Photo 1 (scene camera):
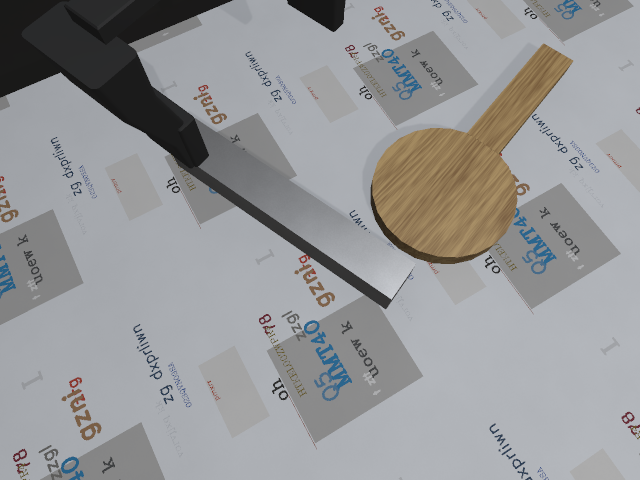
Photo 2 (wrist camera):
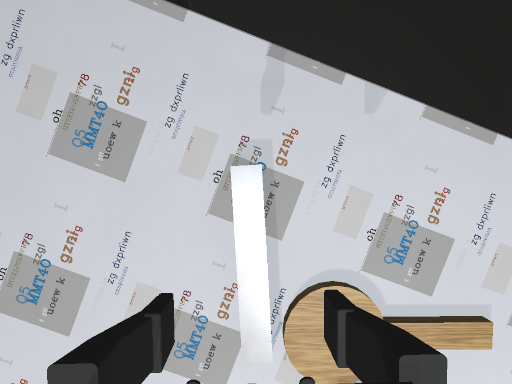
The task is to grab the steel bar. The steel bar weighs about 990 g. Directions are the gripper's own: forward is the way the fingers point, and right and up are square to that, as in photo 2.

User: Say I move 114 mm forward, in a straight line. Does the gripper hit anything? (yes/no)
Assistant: no

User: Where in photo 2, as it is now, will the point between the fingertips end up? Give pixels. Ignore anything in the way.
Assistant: [248, 259]

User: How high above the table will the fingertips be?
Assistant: 30 mm

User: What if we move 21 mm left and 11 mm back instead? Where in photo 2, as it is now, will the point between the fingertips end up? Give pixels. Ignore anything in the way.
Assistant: [205, 327]

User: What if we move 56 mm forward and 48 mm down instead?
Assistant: [250, 348]

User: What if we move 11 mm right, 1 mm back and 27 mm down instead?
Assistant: [270, 368]

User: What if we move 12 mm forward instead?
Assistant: [249, 306]

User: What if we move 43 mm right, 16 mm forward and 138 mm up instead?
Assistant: [324, 54]

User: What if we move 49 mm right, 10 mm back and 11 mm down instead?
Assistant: [351, 346]

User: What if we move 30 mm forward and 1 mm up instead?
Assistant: [249, 293]

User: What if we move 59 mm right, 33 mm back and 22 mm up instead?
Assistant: [392, 297]
